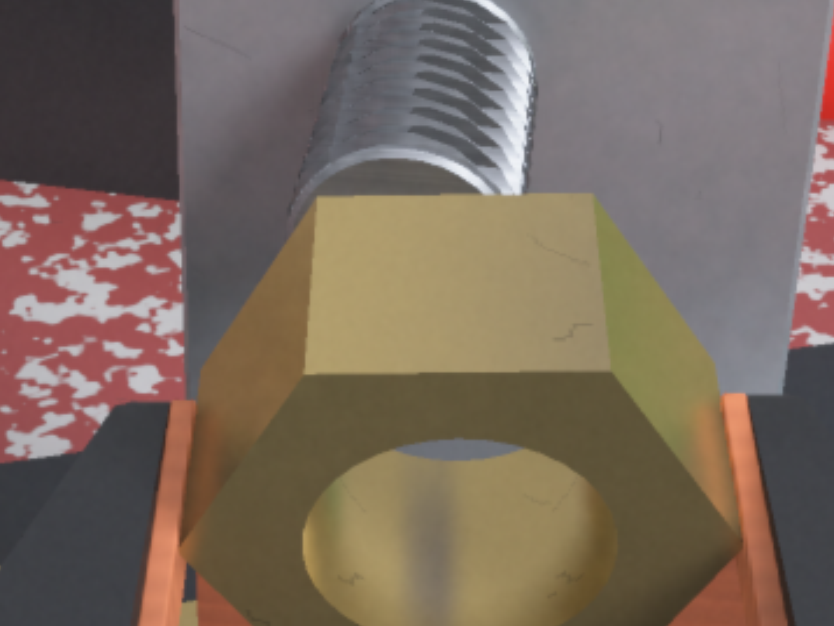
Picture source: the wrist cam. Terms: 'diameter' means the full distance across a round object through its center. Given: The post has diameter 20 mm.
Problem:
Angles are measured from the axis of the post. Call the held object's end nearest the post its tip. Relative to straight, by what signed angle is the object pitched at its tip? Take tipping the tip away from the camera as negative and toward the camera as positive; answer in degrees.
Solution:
+8.6°
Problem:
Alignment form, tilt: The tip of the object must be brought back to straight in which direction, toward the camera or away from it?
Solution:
The tip must be brought back 8.6° away from the camera.
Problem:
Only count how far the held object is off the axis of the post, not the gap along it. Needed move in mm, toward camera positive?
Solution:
-3 mm
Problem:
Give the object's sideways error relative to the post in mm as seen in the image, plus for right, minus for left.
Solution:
+6 mm
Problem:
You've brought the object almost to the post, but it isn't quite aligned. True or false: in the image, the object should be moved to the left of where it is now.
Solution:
True
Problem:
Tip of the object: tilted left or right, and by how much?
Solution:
Left by 6.4°
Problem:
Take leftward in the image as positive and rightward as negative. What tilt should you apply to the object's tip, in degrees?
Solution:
-6.4°
